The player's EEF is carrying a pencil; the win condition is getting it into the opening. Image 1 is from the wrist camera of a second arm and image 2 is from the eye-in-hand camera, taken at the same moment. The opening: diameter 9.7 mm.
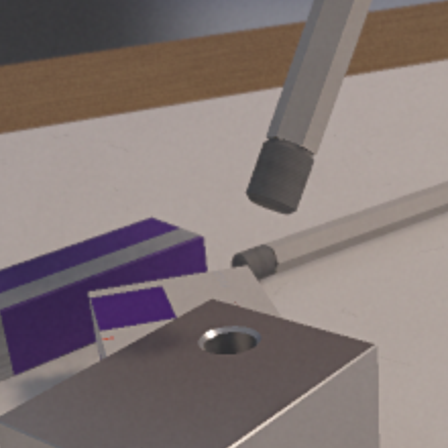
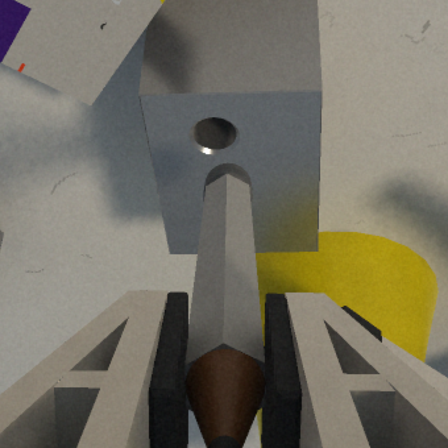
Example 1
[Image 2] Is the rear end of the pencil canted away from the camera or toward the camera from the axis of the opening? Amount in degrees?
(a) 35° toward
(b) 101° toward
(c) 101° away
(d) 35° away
a
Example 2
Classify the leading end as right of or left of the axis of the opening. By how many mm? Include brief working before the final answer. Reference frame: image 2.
Leading end at [228, 185], opening at [214, 136]
Gap along the axis ≈ 22.8 mm
Pushed straight in, it lands at [231, 106]
Its miss has a component of 15.2 px right
Scale that way ≈ 4.6 px/mm
Offset = 15.2 / 4.6 = 3.3 mm
=> right, 3.3 mm
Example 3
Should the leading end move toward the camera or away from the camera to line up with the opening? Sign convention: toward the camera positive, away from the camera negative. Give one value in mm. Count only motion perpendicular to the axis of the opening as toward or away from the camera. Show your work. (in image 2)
Image 2: leading end at [228, 185], opening at [214, 136]
Image 1: leading end at [269, 207], opening at [229, 340]
Let g be the gap along the axis, d the offset away from image 2's camera, and s the offset to the right in image 2
s ≈ 3.3 mm
In image 2 it looks 9.4 mm out along the axis: 0.69 g + 0.72 d - 0.01 s = 9.4
In image 1 it looks 21.9 mm out along the axis: 0.9 g - 0.29 d - 0.33 s = 21.9
Solving: g = 22.7 mm, d = -8.7 mm
=> -8.7
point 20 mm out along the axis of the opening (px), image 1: [219, 234]
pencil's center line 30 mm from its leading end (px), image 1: [329, 37]
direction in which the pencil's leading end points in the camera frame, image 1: [-0.34, 0.94, 0.09]
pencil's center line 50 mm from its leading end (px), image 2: [227, 260]
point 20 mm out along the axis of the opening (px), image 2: [211, 204]
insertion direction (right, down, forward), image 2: [0.01, -0.82, 0.58]
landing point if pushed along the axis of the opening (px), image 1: [277, 327]
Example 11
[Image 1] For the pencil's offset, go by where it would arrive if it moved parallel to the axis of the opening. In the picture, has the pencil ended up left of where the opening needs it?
No
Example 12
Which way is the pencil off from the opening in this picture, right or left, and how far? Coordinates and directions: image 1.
Right, 8.8 mm
